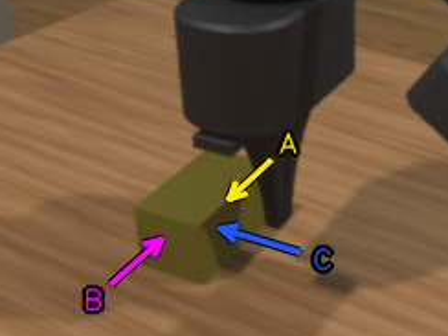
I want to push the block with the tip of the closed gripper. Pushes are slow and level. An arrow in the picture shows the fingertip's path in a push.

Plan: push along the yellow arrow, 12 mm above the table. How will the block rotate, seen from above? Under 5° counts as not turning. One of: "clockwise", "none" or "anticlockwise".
none
